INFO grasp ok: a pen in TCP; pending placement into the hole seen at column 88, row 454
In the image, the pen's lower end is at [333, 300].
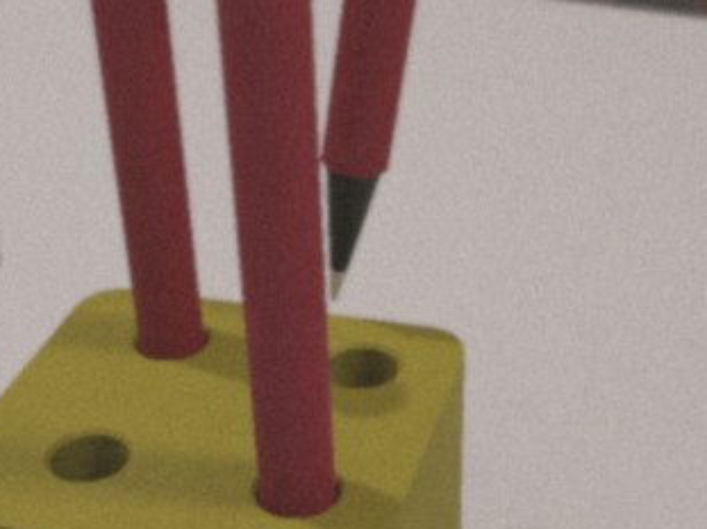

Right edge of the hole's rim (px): [128, 450]
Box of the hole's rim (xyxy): [48, 431, 128, 479]
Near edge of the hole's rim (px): [88, 479]
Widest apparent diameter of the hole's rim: 81 px
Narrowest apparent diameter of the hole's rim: 47 px
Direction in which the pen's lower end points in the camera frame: [-0.12, 0.81, 0.58]
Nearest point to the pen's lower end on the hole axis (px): [87, 444]
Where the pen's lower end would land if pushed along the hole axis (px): [334, 310]
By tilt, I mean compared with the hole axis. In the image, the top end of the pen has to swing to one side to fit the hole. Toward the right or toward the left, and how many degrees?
Toward the left, 10°
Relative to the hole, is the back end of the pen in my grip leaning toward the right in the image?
Yes
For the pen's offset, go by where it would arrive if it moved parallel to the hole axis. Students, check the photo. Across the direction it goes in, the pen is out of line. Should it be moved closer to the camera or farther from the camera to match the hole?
Closer
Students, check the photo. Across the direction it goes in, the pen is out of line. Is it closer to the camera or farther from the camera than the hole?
Farther
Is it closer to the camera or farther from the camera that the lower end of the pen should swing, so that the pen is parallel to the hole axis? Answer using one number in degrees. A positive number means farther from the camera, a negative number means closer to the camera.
+1
